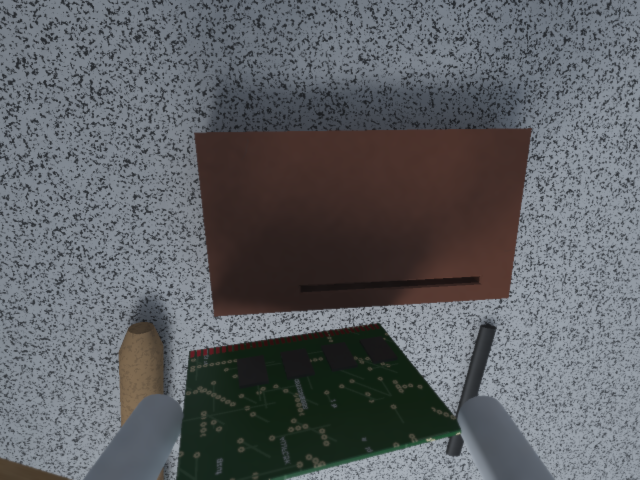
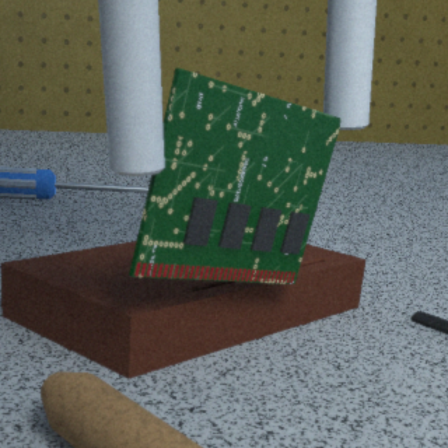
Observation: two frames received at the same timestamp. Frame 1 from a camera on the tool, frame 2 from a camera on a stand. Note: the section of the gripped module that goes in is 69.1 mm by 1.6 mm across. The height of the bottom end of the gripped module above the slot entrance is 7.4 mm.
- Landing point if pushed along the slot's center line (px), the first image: (290, 327)
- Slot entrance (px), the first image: (392, 284)
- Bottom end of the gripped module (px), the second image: (220, 280)
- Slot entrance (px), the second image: (264, 272)
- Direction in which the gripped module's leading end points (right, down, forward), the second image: [-0.23, 0.93, 0.29]
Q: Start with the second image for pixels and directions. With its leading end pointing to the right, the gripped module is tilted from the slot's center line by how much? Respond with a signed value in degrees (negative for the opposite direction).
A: -9
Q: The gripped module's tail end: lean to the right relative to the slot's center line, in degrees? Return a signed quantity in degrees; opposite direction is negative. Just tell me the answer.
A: 9
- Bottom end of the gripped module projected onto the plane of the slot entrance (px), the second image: (218, 304)
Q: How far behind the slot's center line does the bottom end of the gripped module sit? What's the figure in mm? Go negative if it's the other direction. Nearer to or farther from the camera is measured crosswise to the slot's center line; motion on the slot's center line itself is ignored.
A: -40
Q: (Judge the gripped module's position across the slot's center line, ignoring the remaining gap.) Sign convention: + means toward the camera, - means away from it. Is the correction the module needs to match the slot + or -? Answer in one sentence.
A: The correction is -.
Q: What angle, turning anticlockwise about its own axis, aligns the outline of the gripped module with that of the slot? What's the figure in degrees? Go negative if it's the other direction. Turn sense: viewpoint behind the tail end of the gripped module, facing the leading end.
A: 1
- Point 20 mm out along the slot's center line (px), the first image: (410, 308)
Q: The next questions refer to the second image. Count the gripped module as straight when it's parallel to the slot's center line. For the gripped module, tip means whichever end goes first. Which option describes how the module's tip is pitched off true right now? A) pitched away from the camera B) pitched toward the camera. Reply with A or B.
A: B
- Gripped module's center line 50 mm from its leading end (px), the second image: (266, 102)
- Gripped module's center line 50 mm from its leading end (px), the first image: (333, 457)
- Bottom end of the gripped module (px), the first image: (291, 337)
